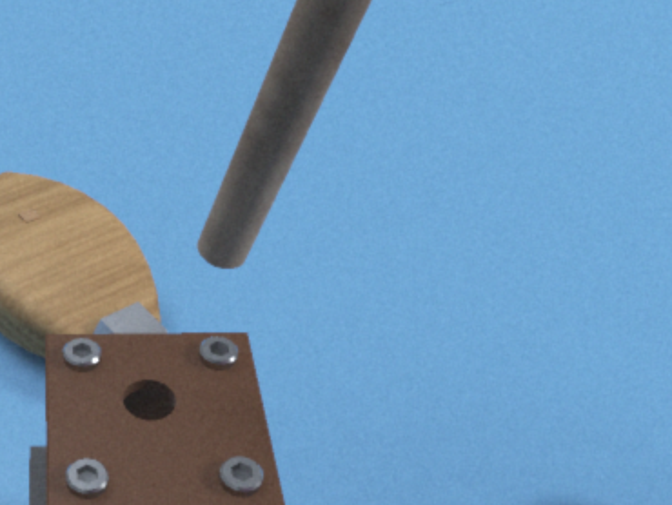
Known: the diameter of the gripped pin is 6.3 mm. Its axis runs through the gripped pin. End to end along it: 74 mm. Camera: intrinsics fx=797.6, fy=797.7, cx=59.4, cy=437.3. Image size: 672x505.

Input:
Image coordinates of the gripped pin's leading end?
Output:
(220, 253)
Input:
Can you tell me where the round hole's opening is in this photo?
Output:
(149, 399)
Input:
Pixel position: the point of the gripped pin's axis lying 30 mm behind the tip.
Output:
(327, 14)
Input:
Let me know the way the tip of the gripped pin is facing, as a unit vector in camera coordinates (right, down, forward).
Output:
[-0.17, 0.55, 0.82]
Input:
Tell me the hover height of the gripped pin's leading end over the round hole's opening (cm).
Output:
2.43 cm
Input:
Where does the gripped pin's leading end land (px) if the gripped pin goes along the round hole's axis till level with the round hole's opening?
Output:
(194, 383)
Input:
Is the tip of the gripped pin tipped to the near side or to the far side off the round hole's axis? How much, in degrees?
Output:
far side, 1.0°
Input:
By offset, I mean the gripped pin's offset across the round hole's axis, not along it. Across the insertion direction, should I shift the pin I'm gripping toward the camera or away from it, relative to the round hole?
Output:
I should shift it toward the camera.
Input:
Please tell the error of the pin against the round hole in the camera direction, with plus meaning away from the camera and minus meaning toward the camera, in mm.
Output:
+4.5 mm
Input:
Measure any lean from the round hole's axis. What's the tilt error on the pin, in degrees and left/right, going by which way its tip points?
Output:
10.2° left
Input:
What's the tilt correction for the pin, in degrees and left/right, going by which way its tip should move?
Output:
10.2° right
